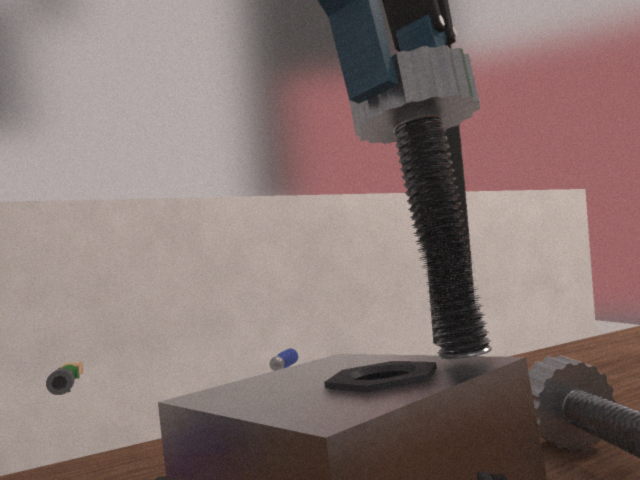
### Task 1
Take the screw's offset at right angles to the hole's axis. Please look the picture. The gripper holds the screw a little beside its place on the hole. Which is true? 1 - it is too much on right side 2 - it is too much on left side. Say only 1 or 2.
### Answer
1
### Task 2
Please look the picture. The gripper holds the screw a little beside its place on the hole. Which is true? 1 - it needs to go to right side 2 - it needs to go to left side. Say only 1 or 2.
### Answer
2
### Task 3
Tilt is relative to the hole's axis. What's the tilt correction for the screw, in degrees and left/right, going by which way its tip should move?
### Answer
2° left
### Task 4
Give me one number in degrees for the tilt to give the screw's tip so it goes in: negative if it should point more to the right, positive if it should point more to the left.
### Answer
+2°
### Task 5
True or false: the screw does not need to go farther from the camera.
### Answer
True
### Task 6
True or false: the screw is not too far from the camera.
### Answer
False
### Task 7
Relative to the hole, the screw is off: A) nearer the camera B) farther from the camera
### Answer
B
